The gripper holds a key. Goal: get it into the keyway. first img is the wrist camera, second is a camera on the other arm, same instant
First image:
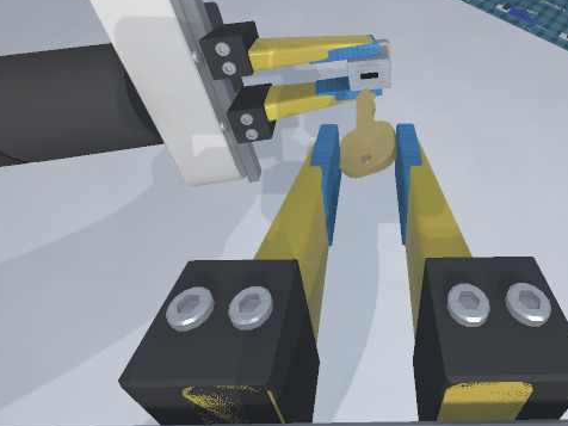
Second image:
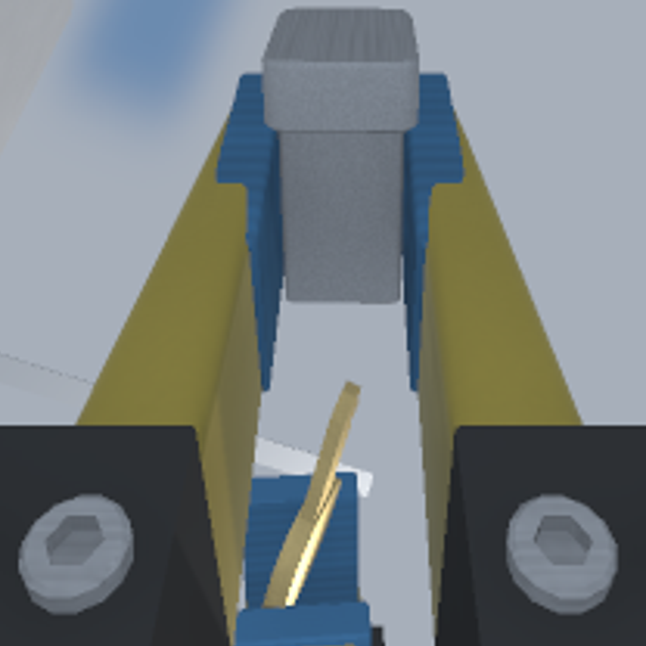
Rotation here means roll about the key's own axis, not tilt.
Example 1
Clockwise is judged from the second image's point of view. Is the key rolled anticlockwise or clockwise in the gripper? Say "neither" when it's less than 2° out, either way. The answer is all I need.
Clockwise

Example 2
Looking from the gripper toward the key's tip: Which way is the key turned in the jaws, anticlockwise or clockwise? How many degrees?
24° anticlockwise

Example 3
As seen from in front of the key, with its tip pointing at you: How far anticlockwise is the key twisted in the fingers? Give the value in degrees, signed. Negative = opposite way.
-24

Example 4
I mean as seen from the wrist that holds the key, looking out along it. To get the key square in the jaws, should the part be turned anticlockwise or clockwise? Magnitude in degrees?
24° clockwise
